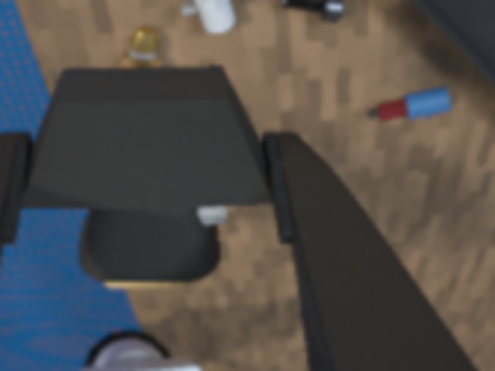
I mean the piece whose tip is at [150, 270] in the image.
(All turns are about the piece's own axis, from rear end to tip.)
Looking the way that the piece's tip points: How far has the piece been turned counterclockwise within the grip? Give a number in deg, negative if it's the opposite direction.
0.0
